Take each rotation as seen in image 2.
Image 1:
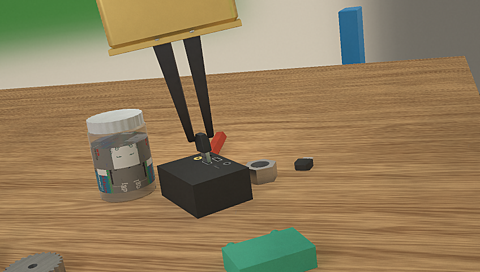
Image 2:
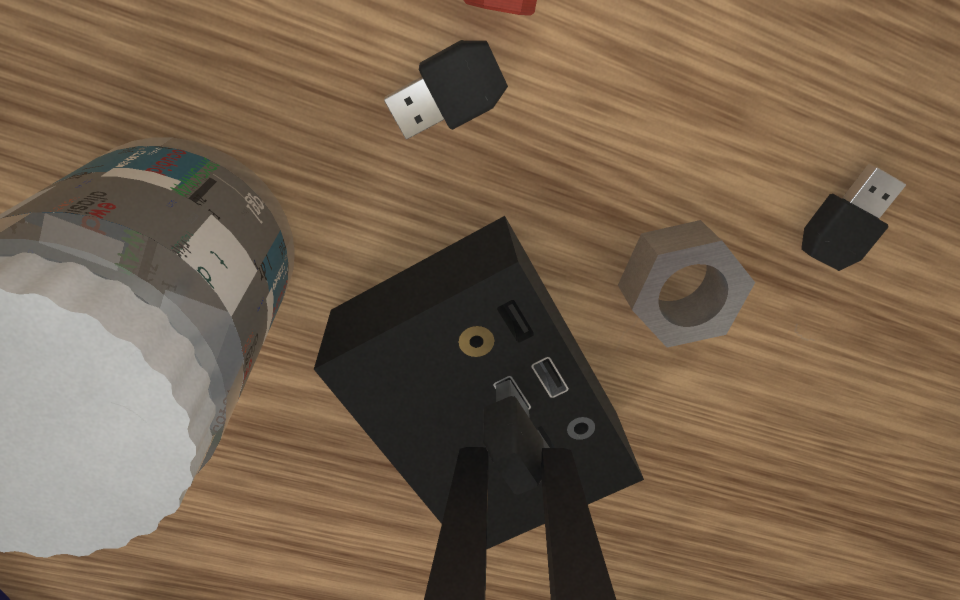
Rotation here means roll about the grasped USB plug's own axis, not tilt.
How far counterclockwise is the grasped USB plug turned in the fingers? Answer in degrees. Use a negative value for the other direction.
28
